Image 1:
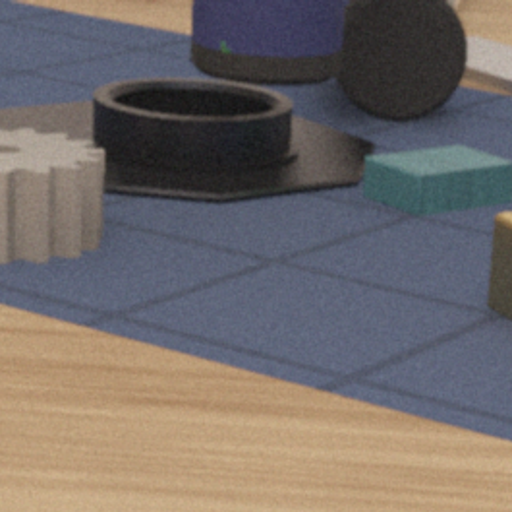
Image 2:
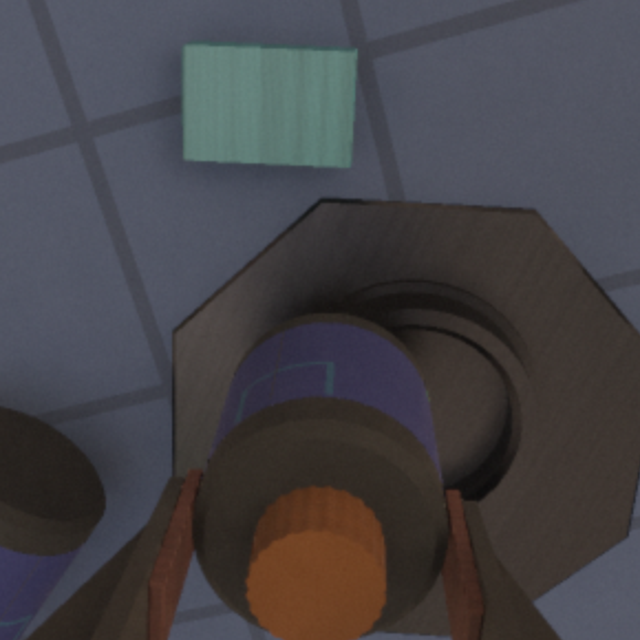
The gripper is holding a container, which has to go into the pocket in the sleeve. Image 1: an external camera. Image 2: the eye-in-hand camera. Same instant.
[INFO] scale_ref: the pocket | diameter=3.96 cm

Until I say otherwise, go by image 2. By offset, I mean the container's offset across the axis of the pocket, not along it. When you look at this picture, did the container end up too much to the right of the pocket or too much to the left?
left
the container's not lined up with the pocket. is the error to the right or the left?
to the left
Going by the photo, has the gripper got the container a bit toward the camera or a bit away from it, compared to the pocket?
A bit toward the camera, 9 mm.
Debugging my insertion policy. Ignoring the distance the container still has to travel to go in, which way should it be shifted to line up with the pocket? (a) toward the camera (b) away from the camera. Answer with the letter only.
b
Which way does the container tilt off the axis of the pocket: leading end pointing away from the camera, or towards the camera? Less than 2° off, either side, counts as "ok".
ok
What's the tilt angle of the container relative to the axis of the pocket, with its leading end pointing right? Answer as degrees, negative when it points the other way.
0.0
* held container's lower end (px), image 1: (265, 72)
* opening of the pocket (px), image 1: (193, 98)
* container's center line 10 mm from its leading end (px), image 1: (267, 31)
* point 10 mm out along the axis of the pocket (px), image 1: (194, 57)
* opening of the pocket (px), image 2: (411, 428)
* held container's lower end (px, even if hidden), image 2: (328, 403)
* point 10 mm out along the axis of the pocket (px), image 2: (413, 450)
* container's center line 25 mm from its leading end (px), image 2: (324, 464)
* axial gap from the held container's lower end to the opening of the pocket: 7 mm
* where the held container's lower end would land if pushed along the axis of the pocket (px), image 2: (329, 389)
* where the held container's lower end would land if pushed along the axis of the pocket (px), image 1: (264, 98)
